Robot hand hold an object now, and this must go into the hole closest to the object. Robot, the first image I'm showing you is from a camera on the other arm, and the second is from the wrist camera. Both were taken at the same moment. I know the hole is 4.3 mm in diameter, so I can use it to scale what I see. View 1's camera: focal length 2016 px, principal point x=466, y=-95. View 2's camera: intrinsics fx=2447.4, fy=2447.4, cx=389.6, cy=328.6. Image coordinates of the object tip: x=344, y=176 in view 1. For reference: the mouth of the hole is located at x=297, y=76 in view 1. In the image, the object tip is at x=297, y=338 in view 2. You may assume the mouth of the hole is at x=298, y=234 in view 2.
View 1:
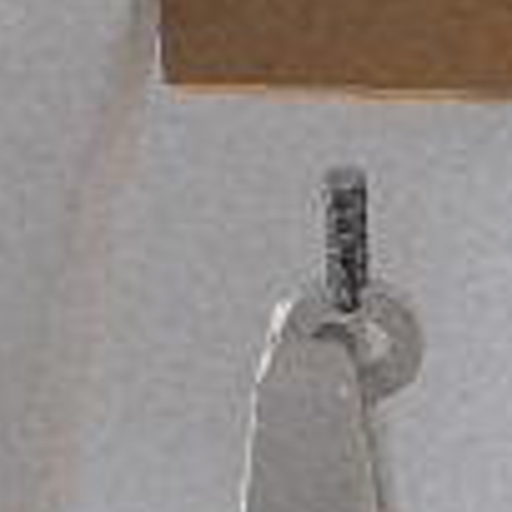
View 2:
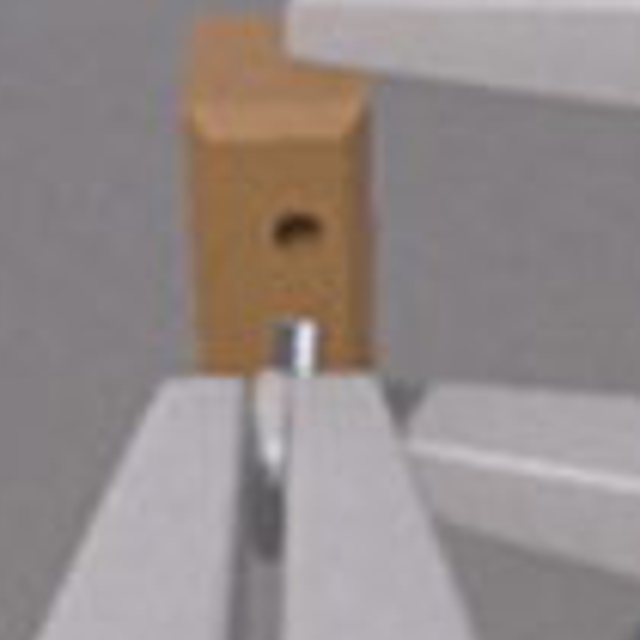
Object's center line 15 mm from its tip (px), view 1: x=349, y=306
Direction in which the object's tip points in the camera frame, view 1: [-0.01, -0.90, -0.43]
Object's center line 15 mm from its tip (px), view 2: x=281, y=437
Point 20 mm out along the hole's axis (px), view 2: x=292, y=354
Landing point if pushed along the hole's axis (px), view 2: x=300, y=278
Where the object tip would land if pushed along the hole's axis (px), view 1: x=341, y=77
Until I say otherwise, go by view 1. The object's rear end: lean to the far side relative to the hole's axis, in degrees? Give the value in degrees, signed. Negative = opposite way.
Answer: +3
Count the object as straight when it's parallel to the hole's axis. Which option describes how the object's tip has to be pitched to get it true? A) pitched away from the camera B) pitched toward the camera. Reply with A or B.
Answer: A
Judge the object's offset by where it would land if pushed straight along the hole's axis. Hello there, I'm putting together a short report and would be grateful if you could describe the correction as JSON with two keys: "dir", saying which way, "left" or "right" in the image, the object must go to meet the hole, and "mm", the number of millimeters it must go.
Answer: {"dir": "left", "mm": 4.1}
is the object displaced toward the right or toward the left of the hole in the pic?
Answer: toward the right
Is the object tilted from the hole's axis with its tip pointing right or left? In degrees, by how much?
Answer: Left, 1°
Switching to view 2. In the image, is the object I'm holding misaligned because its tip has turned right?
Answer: Yes
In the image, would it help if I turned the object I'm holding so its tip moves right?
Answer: No
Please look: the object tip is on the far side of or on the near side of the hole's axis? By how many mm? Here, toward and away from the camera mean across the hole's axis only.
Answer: Far side, 4.1 mm
